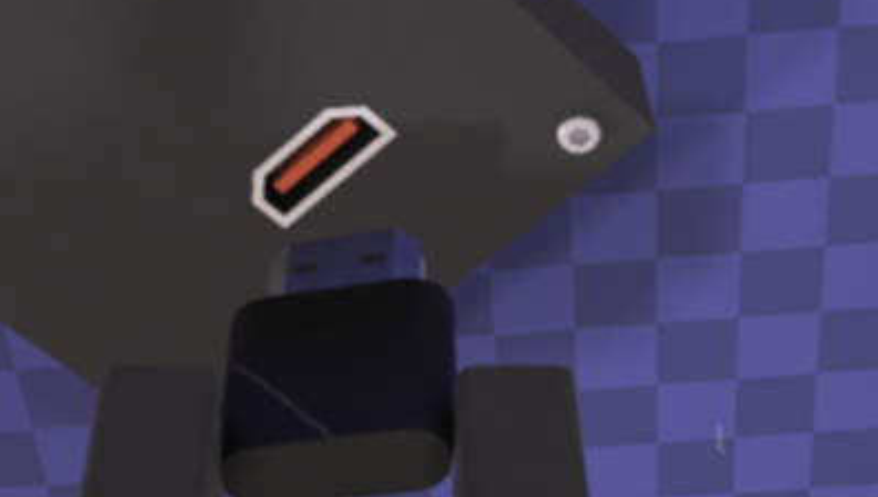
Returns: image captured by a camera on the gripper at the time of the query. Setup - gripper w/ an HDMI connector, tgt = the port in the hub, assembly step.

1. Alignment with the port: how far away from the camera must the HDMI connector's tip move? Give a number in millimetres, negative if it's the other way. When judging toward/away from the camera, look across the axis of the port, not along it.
+4.0

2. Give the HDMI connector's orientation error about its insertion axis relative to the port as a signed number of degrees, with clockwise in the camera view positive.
34°

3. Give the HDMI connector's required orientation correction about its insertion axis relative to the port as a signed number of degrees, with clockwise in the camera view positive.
-34°
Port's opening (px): (315, 161)
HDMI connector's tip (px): (345, 252)
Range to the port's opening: 19.2 cm
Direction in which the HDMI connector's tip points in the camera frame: [0.02, -0.63, 0.78]
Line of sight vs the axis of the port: 34°
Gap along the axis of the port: 20.8 mm
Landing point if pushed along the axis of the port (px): (347, 129)
